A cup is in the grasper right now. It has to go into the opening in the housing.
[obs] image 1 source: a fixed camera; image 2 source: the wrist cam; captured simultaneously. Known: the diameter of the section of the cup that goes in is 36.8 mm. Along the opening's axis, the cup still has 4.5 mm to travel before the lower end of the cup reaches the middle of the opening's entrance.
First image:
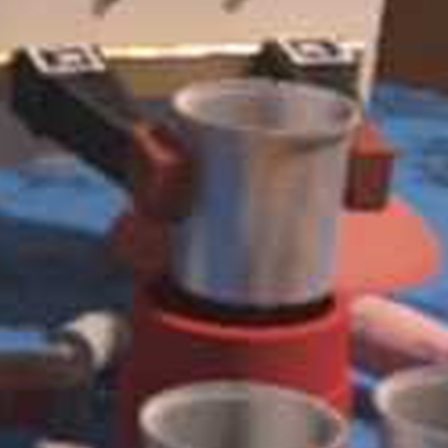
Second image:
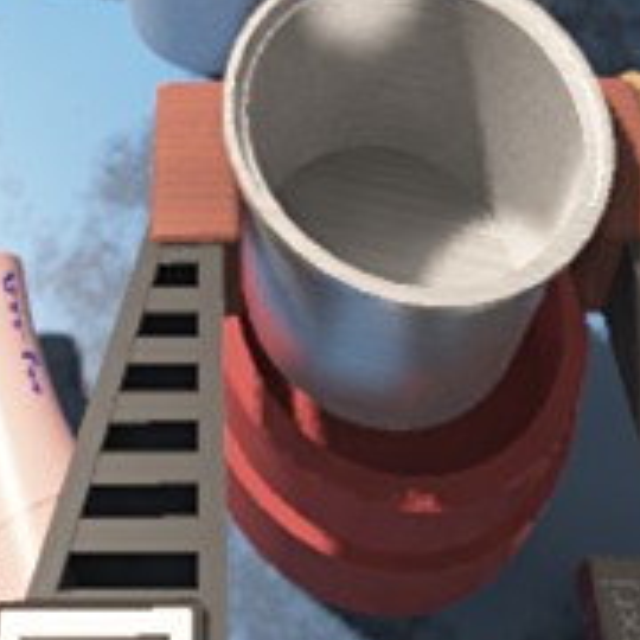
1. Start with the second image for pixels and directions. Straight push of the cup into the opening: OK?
Yes. It's lined up and straight, so guide it straight in.
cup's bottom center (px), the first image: x=251, y=277
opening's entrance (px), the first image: x=240, y=297
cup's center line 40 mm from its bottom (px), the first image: x=266, y=107
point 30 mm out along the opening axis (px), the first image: x=250, y=171
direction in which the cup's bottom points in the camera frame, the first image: [-0.04, 0.89, 0.45]
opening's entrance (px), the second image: x=396, y=286
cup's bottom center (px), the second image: x=381, y=272
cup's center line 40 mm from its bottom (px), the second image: x=414, y=107
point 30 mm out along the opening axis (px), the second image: x=423, y=173
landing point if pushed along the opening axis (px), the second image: x=378, y=287
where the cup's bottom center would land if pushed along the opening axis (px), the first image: x=250, y=296
